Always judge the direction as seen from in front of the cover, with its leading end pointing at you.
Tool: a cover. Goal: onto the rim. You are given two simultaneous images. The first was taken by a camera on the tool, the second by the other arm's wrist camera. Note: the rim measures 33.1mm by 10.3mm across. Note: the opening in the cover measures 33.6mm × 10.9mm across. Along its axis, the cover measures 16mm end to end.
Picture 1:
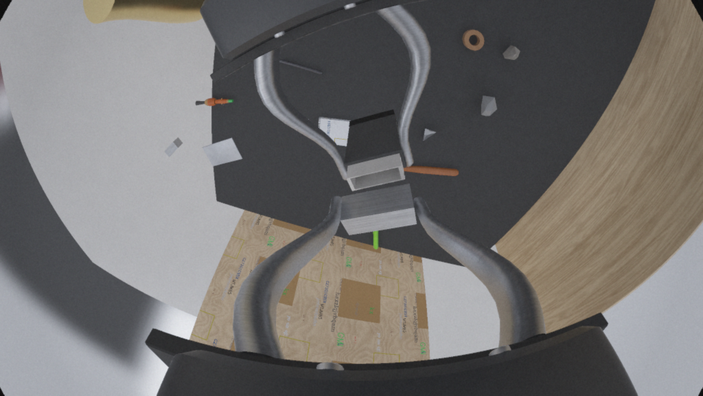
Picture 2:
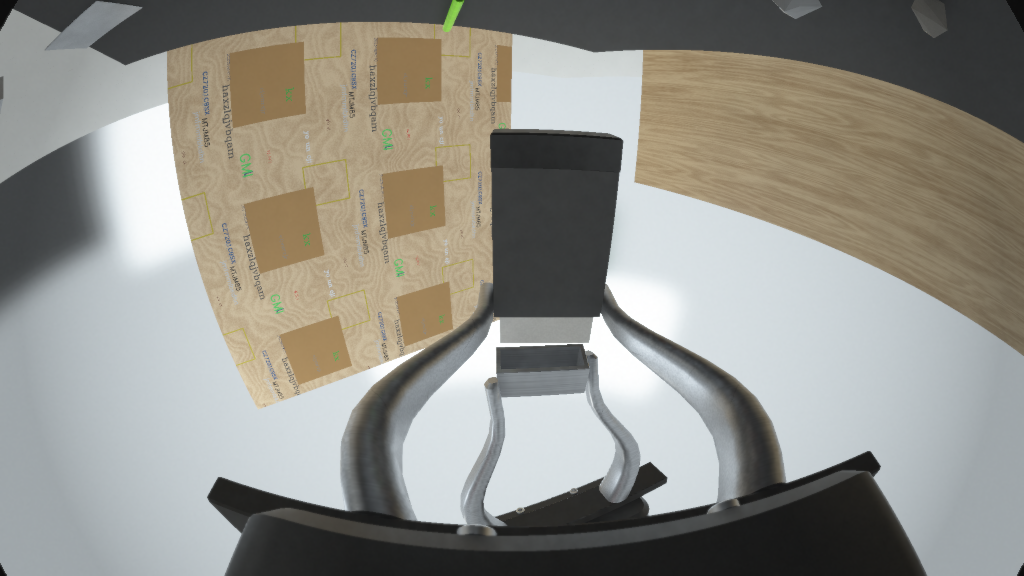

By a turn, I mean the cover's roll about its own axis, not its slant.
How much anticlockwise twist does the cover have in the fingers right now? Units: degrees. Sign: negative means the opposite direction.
-17
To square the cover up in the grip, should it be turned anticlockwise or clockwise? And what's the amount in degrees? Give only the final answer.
anticlockwise, 17°
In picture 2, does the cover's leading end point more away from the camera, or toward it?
toward
